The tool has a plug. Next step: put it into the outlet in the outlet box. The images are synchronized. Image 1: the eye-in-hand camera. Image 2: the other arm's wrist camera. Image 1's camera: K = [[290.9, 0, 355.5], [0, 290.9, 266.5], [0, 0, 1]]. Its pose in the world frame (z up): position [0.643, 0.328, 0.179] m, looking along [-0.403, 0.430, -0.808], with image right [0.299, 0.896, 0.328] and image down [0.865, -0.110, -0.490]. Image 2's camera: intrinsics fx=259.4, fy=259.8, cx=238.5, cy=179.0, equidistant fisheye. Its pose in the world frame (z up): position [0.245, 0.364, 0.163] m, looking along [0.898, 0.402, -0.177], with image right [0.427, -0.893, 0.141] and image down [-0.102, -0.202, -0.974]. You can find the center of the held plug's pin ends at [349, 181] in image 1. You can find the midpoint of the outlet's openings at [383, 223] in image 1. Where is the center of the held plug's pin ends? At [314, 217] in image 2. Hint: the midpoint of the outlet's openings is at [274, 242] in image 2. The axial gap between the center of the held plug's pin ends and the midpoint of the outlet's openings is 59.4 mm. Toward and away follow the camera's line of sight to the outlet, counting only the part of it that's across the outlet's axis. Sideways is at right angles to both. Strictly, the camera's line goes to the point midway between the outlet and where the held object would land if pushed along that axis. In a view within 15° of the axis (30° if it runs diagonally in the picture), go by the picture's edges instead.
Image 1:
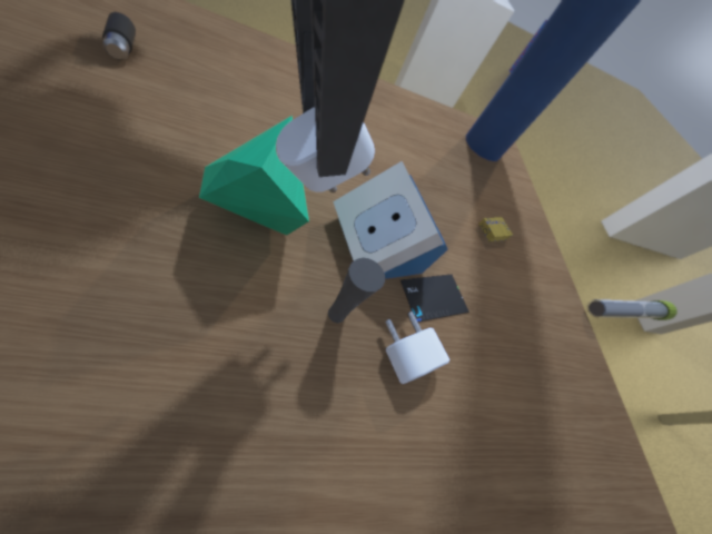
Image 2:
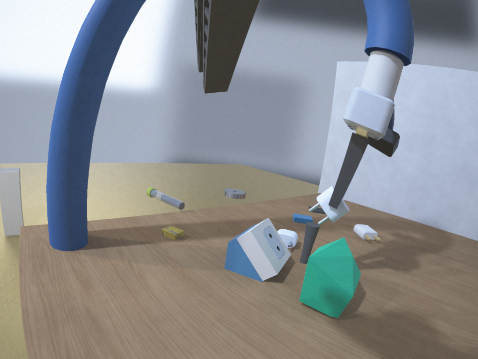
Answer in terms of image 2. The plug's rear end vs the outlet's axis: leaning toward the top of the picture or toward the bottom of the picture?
Up
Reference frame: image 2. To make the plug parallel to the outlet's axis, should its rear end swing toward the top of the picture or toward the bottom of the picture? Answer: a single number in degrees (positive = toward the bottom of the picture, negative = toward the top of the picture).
+5
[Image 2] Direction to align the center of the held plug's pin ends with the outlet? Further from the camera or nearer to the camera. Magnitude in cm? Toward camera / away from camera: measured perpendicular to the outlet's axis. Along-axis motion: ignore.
Nearer, 0.29 cm
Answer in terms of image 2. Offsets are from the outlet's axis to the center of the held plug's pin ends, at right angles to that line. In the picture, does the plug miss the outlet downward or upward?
It misses upward in the picture.
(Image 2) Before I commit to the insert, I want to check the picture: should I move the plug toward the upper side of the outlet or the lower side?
Move it toward the lower side in the picture.
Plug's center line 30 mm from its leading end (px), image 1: [324, 144]
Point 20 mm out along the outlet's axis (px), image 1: [372, 211]
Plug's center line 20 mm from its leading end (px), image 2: [327, 207]
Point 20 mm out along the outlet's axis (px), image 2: [287, 235]
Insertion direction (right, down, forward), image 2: [-0.74, 0.53, 0.41]
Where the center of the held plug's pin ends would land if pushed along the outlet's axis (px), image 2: [274, 239]
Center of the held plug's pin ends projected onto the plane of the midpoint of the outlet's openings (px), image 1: [387, 225]
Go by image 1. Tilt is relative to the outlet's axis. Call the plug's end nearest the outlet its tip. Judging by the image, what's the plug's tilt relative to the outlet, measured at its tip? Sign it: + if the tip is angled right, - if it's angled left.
-3°
